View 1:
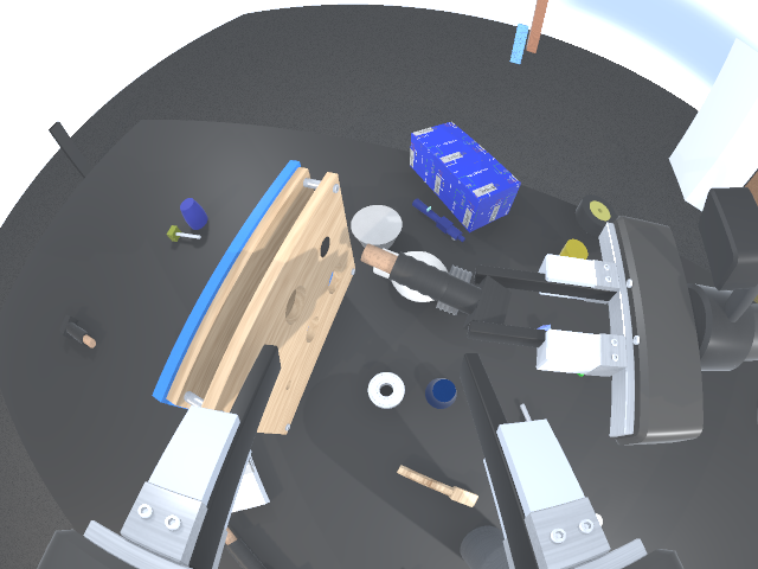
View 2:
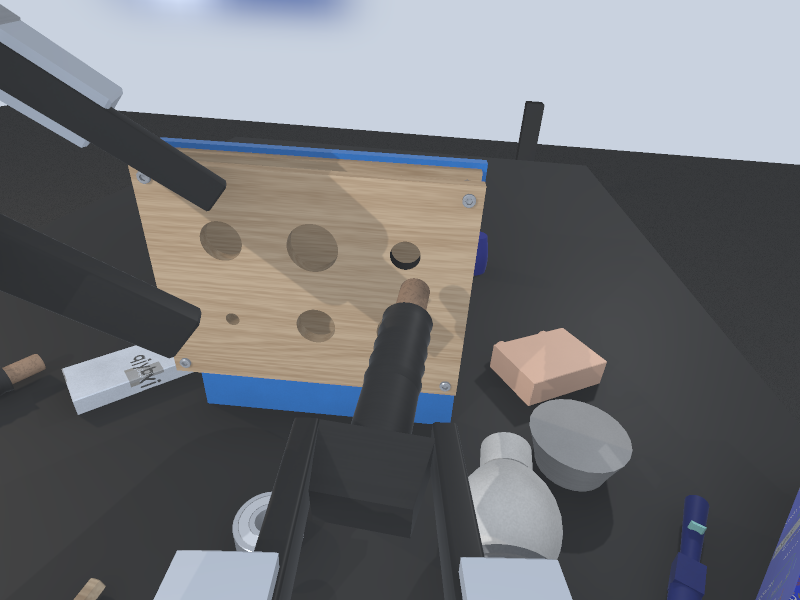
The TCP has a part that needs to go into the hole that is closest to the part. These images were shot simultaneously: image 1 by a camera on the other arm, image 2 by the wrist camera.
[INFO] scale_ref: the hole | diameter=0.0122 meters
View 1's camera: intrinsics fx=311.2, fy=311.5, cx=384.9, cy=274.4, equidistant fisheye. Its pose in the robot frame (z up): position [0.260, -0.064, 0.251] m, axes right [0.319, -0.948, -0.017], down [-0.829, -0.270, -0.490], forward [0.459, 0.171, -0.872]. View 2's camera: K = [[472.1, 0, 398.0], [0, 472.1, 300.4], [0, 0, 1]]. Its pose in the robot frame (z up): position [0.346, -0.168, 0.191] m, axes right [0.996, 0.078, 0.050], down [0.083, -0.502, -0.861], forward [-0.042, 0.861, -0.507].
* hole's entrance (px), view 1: x=325, y=246
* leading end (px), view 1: x=364, y=252
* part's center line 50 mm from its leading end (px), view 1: x=448, y=289
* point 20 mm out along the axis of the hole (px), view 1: x=358, y=256
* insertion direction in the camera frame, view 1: [-0.95, -0.27, 0.17]
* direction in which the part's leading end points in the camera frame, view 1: [-0.91, -0.41, 0.08]
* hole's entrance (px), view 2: x=405, y=255
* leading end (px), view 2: x=415, y=289
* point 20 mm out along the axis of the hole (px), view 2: x=401, y=279
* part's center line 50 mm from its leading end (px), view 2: x=389, y=397
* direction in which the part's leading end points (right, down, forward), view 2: [0.17, -0.61, 0.77]
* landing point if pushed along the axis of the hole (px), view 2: x=417, y=263
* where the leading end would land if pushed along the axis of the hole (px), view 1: x=329, y=242
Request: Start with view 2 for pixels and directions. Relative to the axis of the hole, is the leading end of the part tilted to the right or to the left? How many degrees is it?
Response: right, 5°
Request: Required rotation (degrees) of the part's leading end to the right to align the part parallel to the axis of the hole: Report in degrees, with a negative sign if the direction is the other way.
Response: -5
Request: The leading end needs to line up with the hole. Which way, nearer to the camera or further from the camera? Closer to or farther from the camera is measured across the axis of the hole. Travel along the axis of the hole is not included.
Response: nearer
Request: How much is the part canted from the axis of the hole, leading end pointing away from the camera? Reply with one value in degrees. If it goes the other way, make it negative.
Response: -8
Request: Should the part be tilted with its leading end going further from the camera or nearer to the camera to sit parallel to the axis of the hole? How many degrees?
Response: further, 8°
